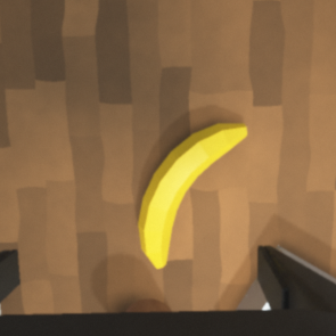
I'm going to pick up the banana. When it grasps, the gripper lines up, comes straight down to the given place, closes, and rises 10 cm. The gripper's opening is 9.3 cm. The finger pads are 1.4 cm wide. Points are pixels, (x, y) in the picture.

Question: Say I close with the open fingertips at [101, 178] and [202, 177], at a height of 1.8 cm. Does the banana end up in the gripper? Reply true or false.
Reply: false
